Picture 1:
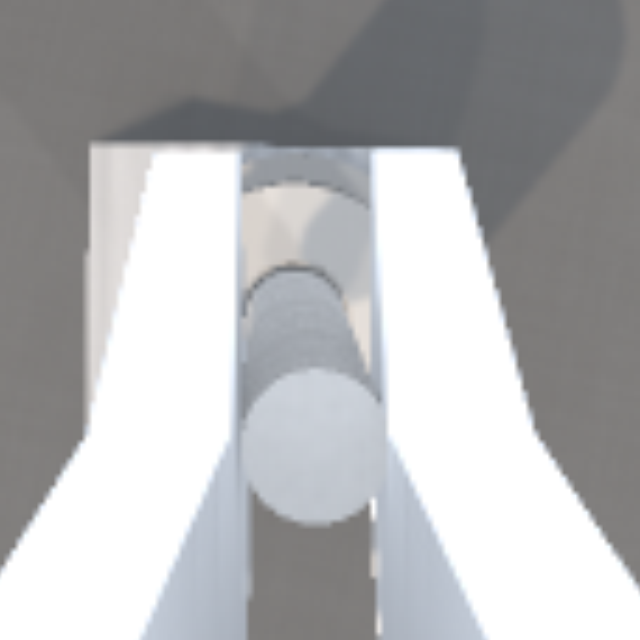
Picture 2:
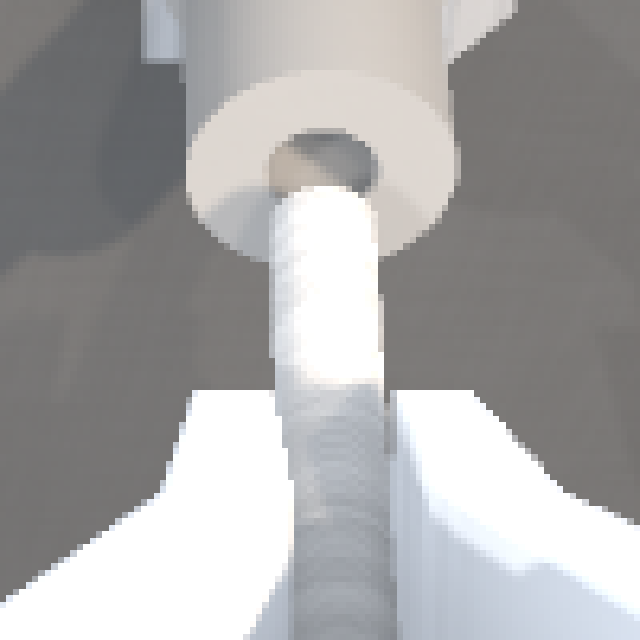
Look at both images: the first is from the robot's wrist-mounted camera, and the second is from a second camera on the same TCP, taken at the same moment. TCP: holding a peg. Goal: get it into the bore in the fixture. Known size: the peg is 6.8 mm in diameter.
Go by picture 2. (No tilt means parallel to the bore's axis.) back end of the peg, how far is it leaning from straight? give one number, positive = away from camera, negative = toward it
-2°

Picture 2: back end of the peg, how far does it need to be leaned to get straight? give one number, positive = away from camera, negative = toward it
+2°

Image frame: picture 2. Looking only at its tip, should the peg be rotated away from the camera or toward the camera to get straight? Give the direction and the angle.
Toward the camera, 2°
